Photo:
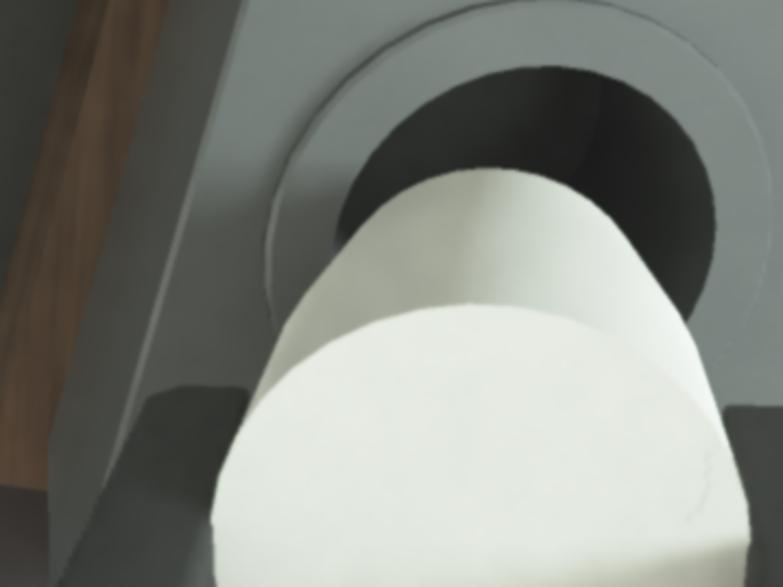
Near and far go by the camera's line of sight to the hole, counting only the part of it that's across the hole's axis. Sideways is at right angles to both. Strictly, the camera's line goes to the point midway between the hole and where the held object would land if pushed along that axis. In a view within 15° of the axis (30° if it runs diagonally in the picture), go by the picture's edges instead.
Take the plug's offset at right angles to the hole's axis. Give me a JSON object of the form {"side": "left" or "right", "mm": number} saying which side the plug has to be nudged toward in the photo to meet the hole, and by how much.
{"side": "right", "mm": 5}

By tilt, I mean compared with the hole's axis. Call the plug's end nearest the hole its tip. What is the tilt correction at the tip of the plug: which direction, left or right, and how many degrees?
Left, 12°

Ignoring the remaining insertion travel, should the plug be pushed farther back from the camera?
No.

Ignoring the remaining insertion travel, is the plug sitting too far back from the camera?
Yes.

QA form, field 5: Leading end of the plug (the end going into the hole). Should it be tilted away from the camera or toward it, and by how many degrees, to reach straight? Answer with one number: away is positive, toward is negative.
-9°

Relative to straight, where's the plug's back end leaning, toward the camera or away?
It's leaning toward the camera.

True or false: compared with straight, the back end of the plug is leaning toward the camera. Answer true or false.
true
